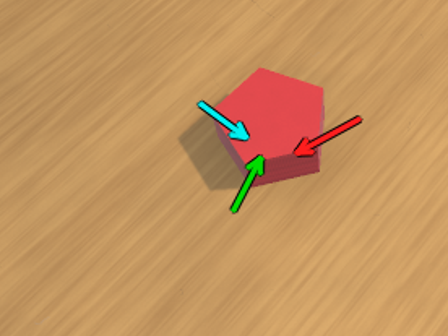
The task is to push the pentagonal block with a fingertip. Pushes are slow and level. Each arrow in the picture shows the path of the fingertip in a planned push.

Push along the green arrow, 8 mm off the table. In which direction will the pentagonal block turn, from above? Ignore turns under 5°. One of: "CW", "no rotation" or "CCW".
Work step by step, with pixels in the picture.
The push goes from (233, 209) to (260, 158).
In the picture, it goes mostly up.
The center of mass is at (273, 127). Projected to the push's height, it's at (274, 132).
The push's line passes through the center of mass.
Pushing up, through the center of mass, slides it with almost no turn.
Answer: no rotation
